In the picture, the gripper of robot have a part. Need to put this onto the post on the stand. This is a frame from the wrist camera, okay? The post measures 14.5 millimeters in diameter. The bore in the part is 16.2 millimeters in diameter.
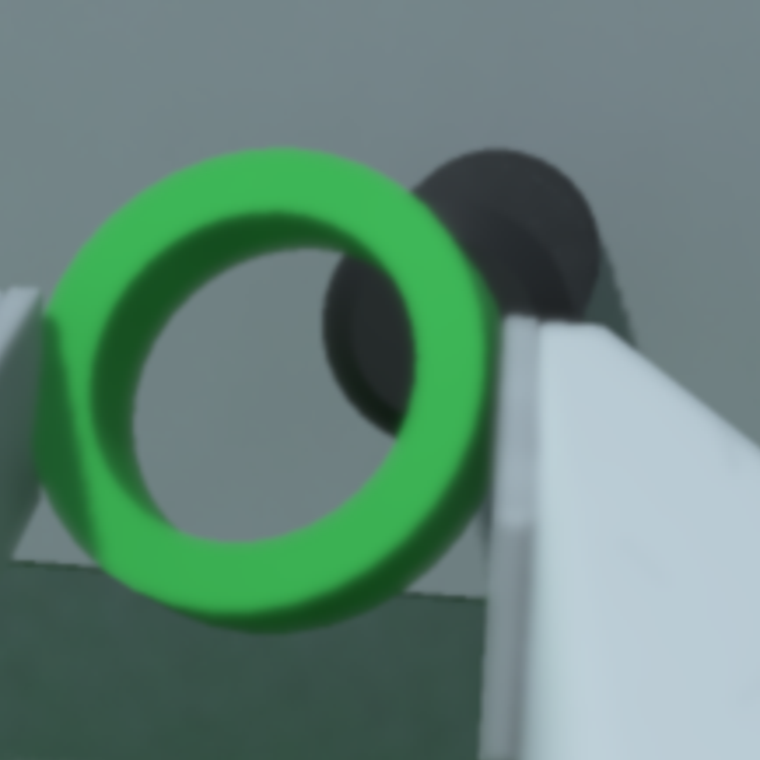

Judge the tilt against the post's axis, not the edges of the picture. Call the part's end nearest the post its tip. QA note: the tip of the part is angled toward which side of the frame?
Right

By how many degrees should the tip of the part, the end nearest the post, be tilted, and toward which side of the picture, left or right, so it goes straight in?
10.0° to the left

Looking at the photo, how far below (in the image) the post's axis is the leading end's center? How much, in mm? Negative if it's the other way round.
0.5

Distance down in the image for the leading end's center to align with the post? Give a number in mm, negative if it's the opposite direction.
-0.5

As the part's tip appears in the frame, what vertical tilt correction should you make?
Tip tilted up

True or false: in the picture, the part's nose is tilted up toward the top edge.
False
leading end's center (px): (289, 405)
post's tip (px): (443, 331)
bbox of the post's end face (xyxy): [352, 240, 535, 422]
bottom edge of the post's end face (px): (444, 423)
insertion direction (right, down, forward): [0.06, -0.13, 0.99]

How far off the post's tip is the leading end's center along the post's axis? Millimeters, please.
Hard to tell from nearly end-on: about 16 to 32 mm. A look from the side would settle it.
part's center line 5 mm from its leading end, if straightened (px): (272, 425)
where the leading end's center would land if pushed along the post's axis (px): (348, 339)
